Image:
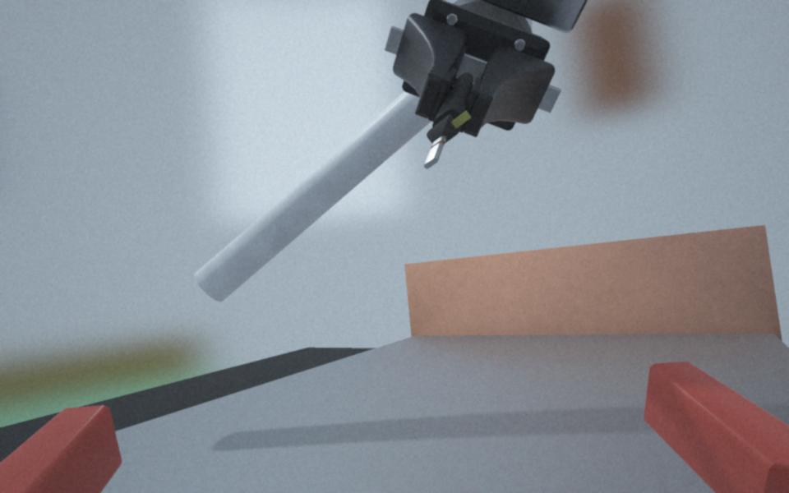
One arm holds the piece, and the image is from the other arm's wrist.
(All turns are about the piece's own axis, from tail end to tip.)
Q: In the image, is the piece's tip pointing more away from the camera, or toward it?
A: Toward

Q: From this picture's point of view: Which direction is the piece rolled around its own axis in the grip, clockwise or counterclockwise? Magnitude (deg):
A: Clockwise, 32°
